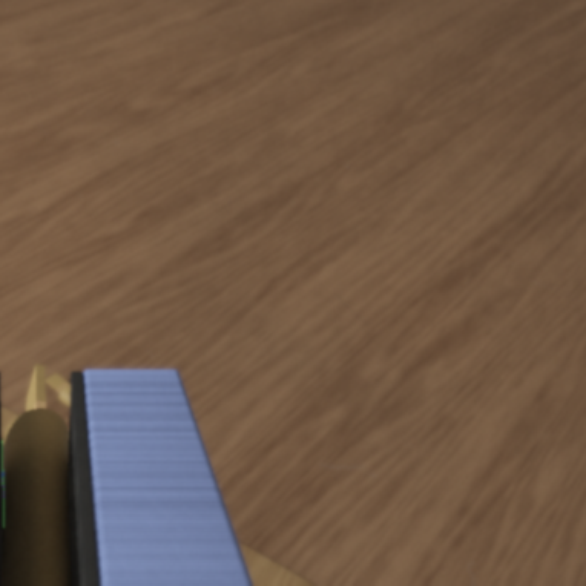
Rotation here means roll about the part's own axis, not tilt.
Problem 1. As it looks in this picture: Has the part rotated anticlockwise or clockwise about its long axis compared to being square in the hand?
Clockwise
